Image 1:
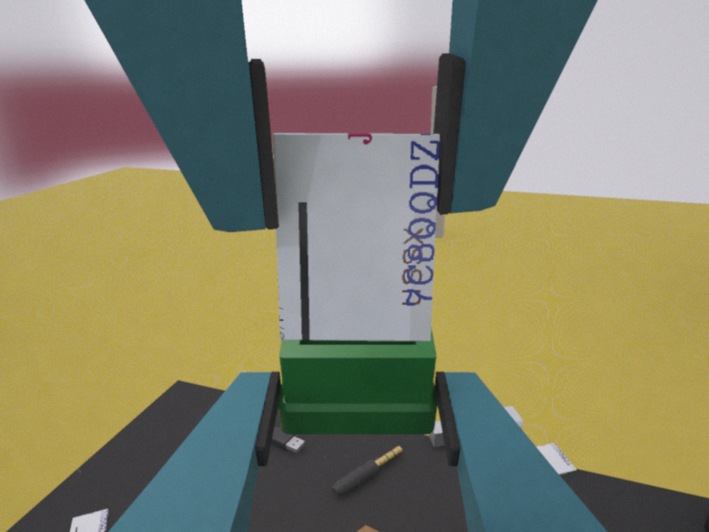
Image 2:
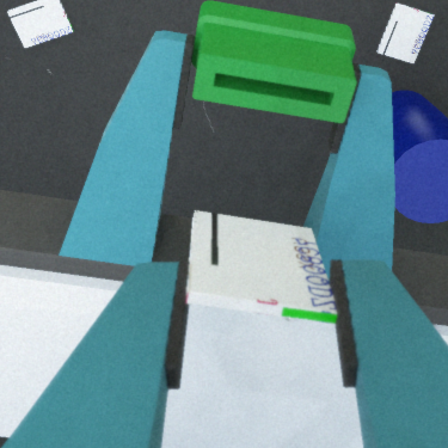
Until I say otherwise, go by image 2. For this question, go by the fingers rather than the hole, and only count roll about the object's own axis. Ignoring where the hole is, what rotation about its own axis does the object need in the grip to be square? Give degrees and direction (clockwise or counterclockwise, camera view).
12° counterclockwise

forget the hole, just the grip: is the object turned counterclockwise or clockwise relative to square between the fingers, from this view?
clockwise

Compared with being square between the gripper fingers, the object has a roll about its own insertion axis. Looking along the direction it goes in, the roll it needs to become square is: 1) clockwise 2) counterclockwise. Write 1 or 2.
2

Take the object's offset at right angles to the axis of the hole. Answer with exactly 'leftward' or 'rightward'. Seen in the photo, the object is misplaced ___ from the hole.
leftward

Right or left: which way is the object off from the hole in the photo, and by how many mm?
Left, 4 mm

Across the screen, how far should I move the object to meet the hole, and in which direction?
4 mm to the right

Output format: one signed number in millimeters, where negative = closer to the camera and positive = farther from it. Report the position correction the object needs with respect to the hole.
-20

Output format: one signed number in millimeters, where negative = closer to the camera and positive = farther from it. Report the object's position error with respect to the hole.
20

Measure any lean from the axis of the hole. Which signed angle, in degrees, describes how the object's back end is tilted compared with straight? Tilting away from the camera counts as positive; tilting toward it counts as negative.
-19°

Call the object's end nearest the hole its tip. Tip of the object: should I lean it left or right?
Right.

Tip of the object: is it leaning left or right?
Left.

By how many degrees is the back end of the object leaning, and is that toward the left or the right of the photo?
4°, toward the right.
